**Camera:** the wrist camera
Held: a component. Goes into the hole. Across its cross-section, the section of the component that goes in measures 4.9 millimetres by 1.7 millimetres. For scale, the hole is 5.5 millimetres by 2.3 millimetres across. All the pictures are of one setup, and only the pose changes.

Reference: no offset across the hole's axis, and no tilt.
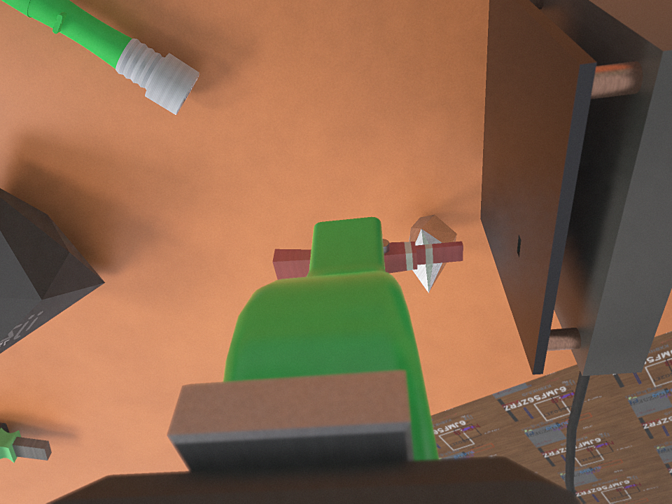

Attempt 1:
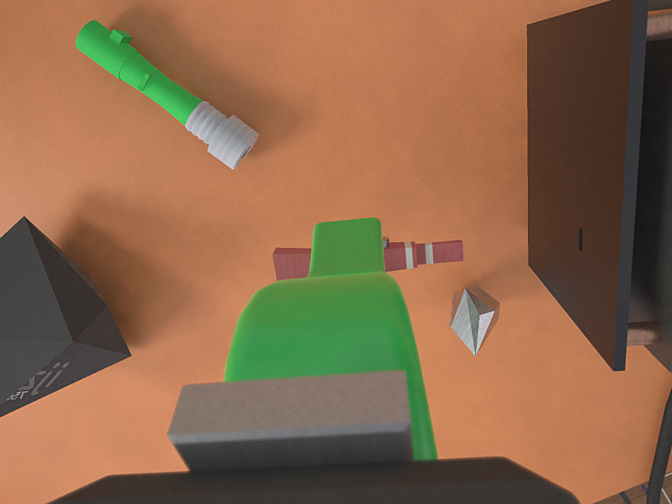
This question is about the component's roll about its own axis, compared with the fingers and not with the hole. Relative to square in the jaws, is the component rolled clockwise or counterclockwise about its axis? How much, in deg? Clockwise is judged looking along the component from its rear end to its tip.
counterclockwise, 20 degrees
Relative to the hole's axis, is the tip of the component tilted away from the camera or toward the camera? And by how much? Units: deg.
0 degrees
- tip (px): [462, 250]
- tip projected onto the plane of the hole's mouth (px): [580, 239]
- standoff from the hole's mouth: 27.4 mm

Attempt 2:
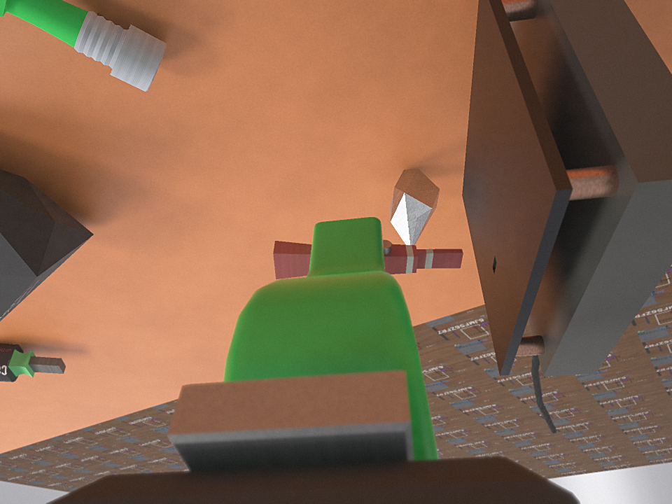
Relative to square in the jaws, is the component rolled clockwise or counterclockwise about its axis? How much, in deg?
0 degrees
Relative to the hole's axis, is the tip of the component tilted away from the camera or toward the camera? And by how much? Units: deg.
away, 6 degrees
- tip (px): [461, 258]
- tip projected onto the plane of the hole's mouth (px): [496, 255]
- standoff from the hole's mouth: 8.4 mm

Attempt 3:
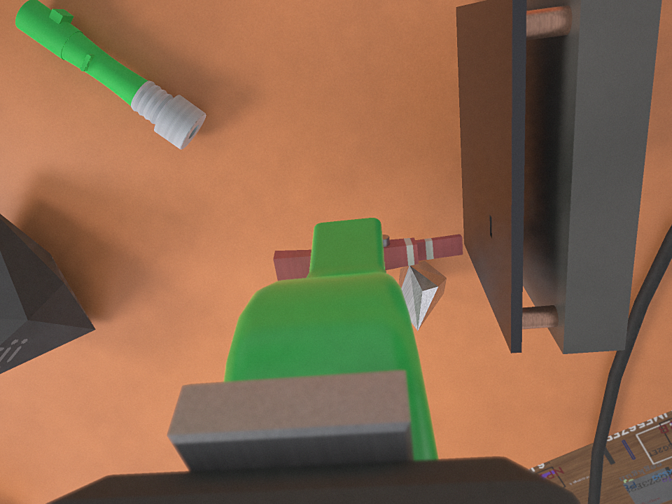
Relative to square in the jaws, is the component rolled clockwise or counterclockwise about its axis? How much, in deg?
counterclockwise, 15 degrees
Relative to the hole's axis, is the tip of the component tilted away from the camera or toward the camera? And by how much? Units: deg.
away, 4 degrees
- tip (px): [461, 244]
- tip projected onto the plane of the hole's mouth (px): [492, 241]
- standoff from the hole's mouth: 7.4 mm

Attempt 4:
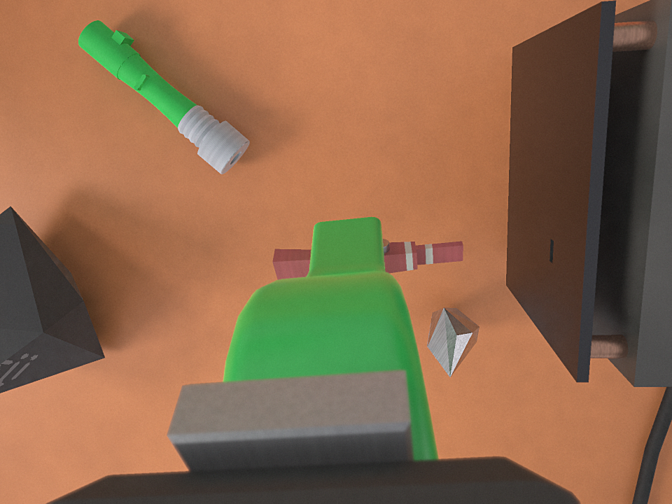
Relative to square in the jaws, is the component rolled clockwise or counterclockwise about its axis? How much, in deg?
0 degrees
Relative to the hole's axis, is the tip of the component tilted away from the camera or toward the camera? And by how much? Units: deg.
toward, 1 degree
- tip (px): [462, 251]
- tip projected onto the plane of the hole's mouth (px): [550, 248]
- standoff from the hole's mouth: 20.5 mm

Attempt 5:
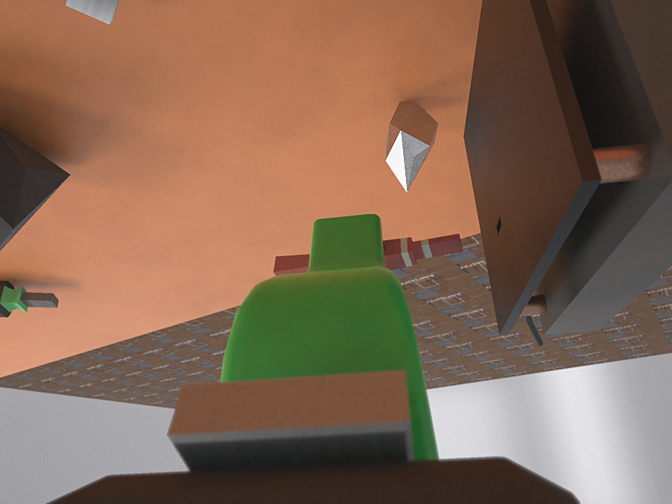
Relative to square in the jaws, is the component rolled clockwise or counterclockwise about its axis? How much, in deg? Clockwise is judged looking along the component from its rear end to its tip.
clockwise, 12 degrees
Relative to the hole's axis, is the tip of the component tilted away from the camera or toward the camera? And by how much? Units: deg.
toward, 10 degrees
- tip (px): [461, 242]
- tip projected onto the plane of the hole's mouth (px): [502, 238]
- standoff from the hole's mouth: 9.3 mm

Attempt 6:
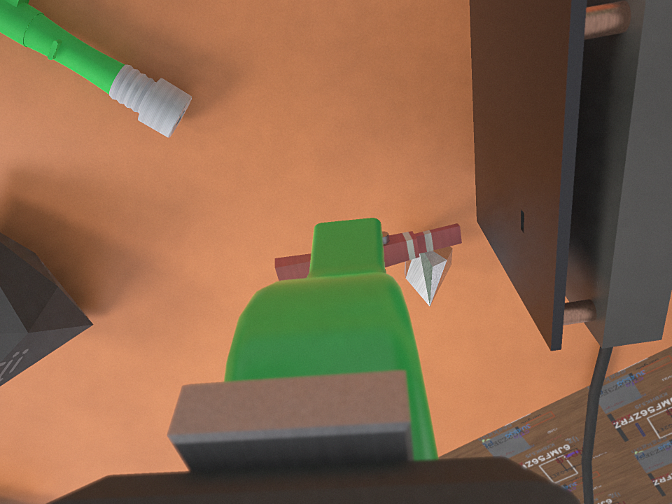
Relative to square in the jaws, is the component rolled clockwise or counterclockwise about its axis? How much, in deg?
counterclockwise, 11 degrees
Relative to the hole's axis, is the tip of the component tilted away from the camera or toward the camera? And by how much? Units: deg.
away, 3 degrees
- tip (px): [459, 233]
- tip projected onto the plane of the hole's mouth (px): [518, 223]
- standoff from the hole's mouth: 14.3 mm

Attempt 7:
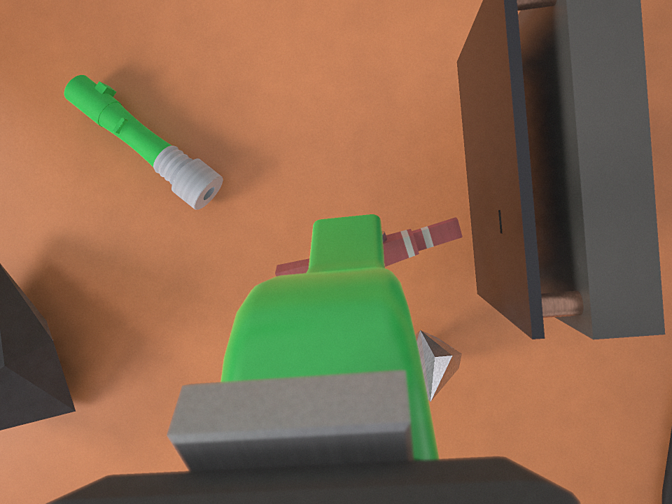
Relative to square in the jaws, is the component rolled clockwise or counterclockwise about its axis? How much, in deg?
counterclockwise, 16 degrees
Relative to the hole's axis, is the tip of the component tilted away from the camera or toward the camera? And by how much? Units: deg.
0 degrees
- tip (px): [459, 227]
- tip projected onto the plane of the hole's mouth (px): [497, 223]
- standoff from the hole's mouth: 9.1 mm
